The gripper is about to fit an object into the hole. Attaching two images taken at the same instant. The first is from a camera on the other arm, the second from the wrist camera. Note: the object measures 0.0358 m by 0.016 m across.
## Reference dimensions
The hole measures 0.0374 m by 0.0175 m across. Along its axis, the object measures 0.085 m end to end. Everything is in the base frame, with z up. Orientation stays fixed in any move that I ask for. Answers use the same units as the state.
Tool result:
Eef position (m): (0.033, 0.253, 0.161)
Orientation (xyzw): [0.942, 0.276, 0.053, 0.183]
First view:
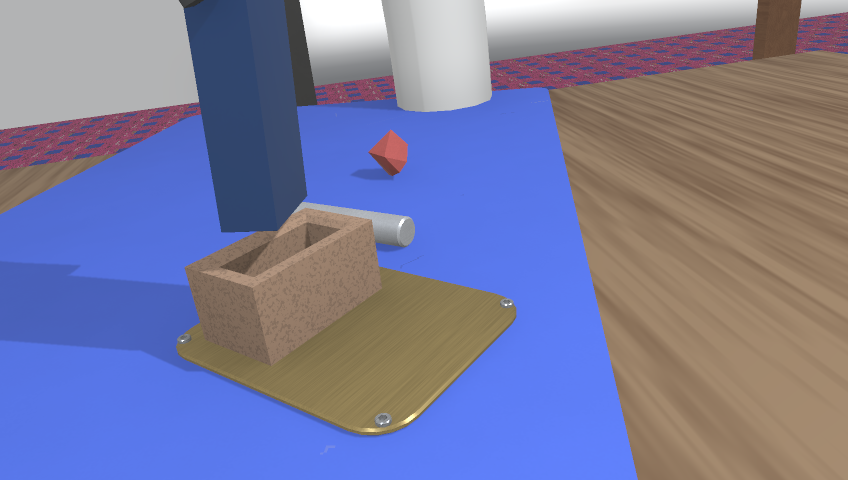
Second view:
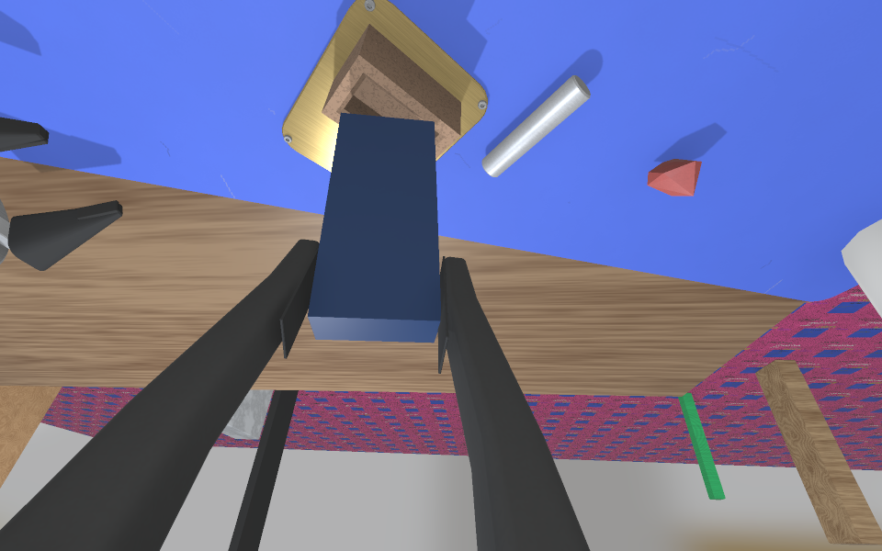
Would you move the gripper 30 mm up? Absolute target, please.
(0.033, 0.253, 0.191)
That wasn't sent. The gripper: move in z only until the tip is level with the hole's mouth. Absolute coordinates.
(0.033, 0.253, 0.151)
